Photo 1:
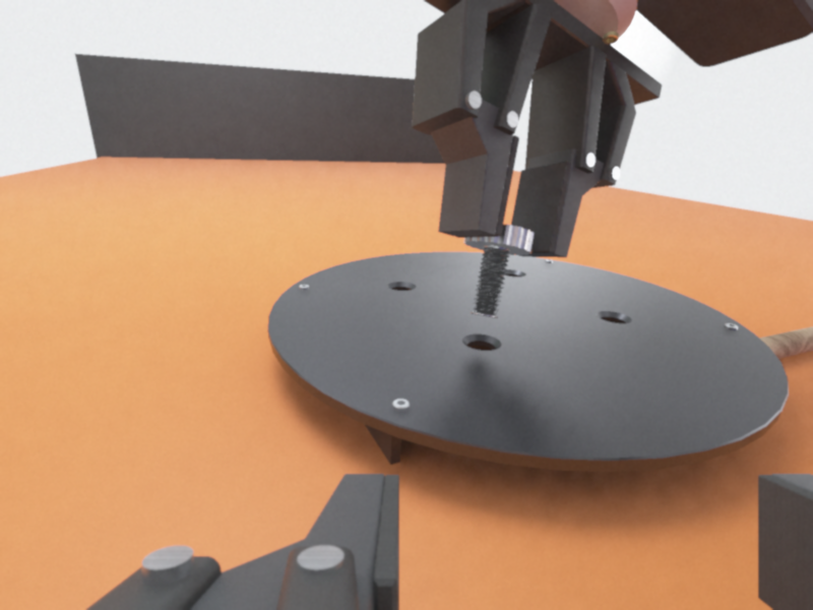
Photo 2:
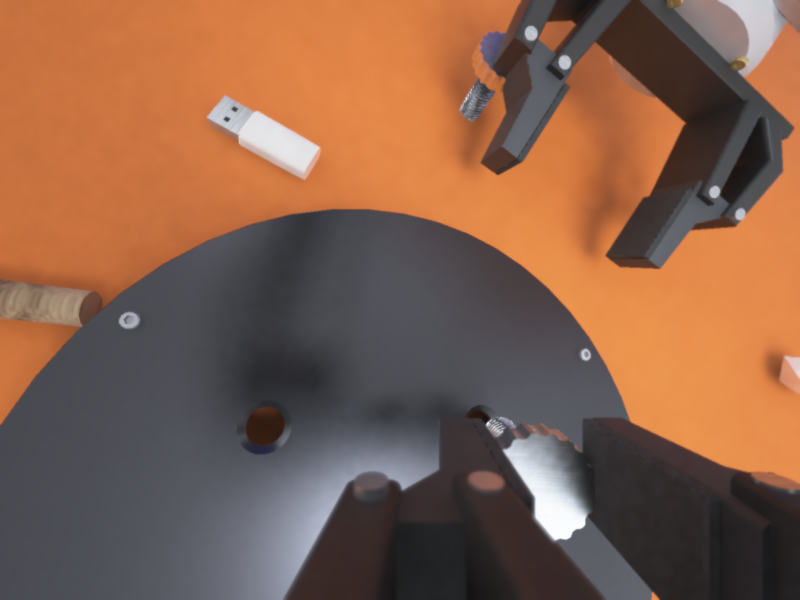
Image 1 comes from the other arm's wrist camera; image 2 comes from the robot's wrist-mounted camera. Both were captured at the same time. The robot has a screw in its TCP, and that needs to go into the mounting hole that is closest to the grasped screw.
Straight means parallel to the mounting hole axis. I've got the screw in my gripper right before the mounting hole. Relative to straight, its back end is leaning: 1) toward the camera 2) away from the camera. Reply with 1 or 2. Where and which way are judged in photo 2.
1

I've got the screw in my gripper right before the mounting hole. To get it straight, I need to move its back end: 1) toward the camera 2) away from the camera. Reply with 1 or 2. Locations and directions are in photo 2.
2

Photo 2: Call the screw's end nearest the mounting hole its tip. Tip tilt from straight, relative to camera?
14° away from the camera.

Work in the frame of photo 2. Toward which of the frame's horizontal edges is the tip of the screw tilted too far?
Toward the top edge

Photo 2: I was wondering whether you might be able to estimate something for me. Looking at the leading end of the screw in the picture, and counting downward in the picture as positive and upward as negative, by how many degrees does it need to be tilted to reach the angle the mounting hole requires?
+17°
